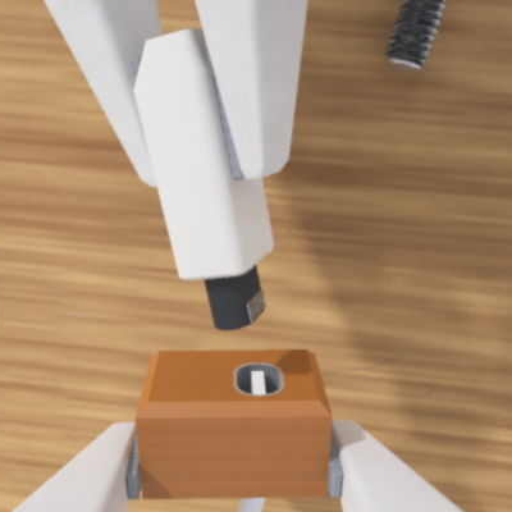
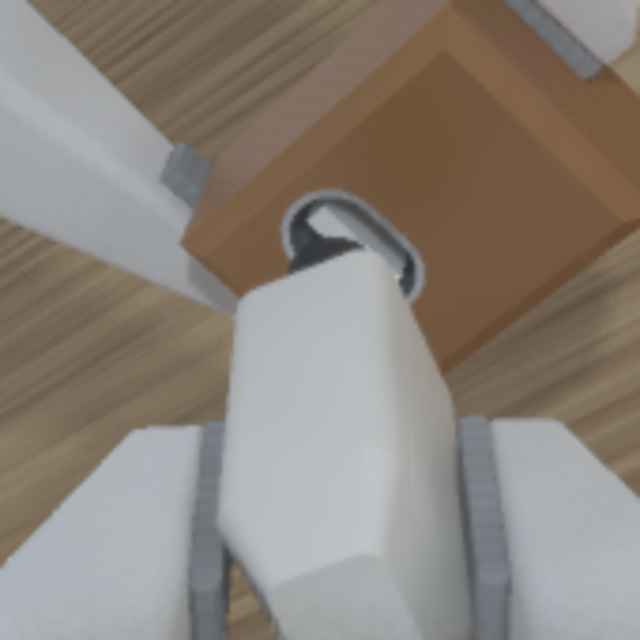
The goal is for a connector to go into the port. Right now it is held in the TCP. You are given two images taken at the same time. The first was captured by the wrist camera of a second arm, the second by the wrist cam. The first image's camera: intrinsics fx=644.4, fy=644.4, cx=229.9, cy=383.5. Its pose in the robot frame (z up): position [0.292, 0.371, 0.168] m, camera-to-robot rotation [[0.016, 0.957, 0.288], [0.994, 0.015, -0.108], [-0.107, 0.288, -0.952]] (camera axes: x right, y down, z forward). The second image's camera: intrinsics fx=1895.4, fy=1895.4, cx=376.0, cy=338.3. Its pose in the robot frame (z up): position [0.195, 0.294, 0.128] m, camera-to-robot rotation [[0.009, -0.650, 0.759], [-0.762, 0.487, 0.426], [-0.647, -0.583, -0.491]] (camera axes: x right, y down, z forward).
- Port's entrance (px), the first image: (258, 378)
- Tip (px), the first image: (240, 318)
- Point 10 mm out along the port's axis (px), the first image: (258, 329)
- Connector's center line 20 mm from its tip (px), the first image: (216, 204)
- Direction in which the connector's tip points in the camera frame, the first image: [0.20, 0.89, 0.41]
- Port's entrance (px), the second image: (352, 254)
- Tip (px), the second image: (344, 299)
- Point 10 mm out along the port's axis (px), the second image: (333, 314)
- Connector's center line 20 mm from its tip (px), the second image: (347, 422)
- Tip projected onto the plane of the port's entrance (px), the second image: (368, 222)
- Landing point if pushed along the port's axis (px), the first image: (240, 382)
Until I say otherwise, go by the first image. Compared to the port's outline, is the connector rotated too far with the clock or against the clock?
with
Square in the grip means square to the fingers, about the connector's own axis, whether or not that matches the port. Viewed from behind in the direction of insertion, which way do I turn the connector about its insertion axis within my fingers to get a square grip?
Clockwise
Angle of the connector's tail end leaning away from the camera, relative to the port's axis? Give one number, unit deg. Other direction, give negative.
3
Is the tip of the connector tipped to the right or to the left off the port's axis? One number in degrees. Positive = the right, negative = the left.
11
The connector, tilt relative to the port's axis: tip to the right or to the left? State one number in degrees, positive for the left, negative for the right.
-11
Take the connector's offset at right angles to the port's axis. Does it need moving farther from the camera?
Yes.
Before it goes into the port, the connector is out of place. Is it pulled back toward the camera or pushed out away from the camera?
Pulled back
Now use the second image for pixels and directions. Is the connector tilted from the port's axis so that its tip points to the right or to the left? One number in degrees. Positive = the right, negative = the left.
-8
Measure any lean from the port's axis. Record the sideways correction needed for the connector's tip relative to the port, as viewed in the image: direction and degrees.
Right, 8°
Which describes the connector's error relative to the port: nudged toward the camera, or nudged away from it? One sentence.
It's nudged toward the camera.
